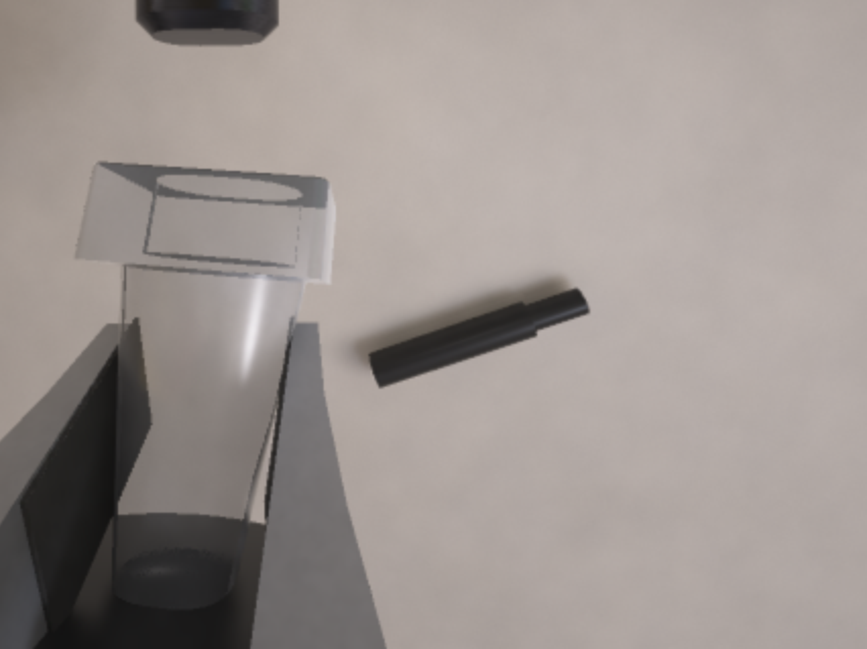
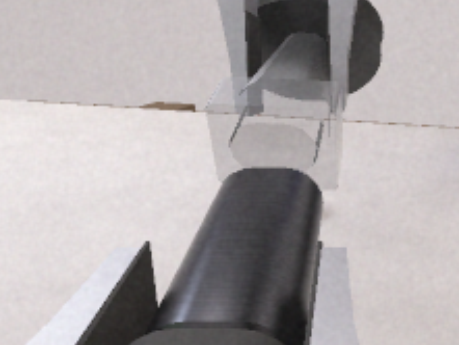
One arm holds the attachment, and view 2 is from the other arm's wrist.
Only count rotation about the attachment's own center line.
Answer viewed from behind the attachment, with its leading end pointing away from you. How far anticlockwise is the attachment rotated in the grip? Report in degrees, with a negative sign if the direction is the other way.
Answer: +2
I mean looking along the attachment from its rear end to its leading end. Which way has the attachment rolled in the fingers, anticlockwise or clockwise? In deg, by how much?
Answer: 2° anticlockwise
